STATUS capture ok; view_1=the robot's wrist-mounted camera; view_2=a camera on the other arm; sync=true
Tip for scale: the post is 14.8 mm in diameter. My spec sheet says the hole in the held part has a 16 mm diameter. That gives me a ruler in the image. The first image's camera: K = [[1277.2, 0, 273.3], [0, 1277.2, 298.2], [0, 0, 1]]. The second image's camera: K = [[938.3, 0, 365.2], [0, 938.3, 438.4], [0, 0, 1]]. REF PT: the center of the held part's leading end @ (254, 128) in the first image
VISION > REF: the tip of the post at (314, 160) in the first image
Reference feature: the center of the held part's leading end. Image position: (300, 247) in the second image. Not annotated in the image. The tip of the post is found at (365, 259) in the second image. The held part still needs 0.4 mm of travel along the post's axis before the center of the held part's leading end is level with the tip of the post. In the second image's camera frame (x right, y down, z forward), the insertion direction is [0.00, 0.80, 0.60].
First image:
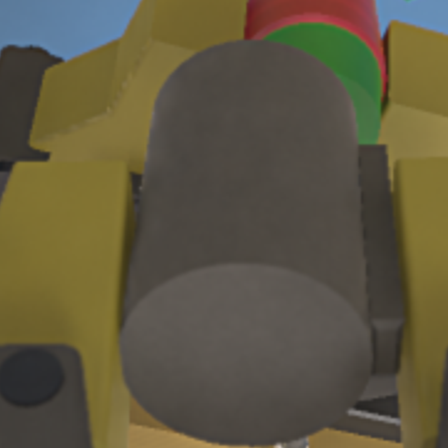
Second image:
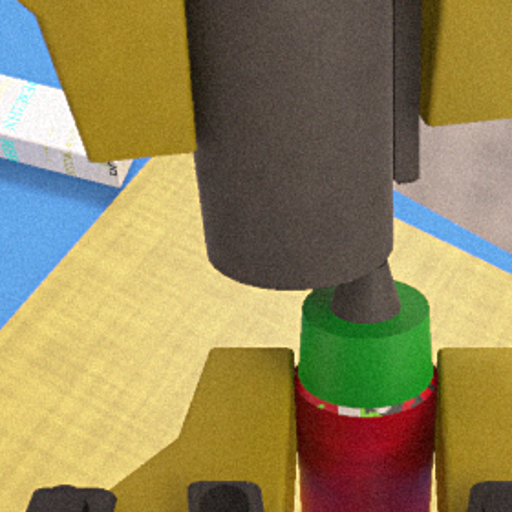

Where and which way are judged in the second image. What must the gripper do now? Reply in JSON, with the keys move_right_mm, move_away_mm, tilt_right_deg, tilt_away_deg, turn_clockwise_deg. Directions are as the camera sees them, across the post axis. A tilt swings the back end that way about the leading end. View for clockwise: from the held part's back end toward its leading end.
{"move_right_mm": 6.6, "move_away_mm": -2.3, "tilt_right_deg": 1, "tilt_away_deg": 0, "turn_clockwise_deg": 0}
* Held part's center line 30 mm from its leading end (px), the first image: (245, 350)
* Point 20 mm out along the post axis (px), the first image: (323, 298)
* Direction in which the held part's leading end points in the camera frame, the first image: [0.01, -0.66, 0.75]
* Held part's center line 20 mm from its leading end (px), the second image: (286, 43)
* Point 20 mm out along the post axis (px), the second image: (365, 53)
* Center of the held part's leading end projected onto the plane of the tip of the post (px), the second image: (300, 250)
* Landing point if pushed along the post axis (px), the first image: (254, 126)
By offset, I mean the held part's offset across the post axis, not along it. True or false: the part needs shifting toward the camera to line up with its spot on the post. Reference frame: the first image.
False
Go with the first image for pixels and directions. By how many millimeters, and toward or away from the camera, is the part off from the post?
4.1 mm toward the camera.
